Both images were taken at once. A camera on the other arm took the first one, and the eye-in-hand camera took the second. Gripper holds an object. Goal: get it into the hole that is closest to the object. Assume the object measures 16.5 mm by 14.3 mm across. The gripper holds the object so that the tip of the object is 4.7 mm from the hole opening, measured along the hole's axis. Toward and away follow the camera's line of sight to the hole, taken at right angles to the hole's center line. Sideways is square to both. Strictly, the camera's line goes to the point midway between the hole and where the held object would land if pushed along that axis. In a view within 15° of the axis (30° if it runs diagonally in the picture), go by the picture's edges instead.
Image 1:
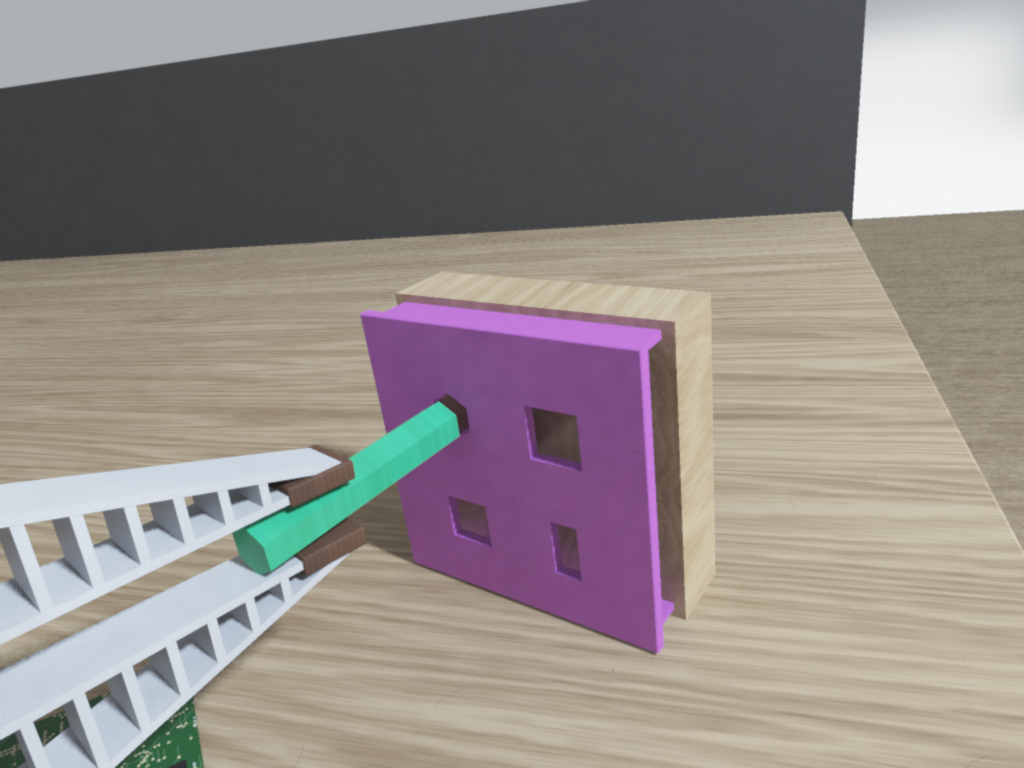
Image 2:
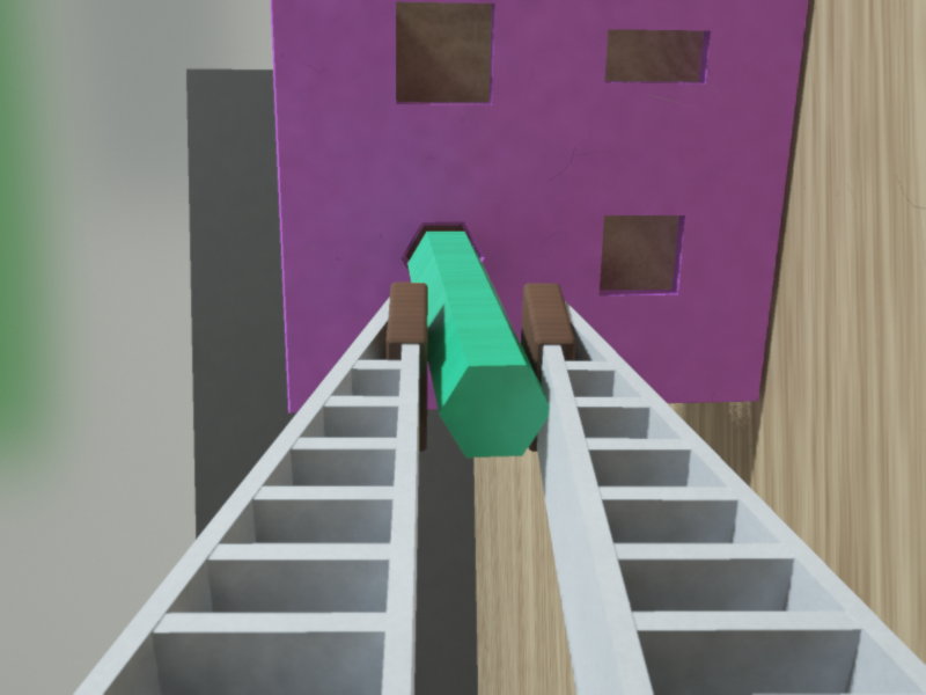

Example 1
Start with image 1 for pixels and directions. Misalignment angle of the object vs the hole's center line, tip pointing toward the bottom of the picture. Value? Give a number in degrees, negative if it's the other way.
0

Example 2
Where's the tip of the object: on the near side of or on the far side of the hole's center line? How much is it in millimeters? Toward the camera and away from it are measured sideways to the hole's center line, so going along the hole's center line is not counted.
Far side, 0.1 mm
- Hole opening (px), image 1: (450, 416)
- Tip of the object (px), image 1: (442, 422)
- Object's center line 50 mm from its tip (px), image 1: (339, 492)
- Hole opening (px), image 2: (442, 257)
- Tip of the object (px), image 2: (445, 263)
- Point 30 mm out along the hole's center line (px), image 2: (455, 296)
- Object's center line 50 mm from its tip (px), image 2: (470, 337)
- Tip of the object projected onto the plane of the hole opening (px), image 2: (443, 257)
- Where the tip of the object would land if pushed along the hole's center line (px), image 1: (450, 416)
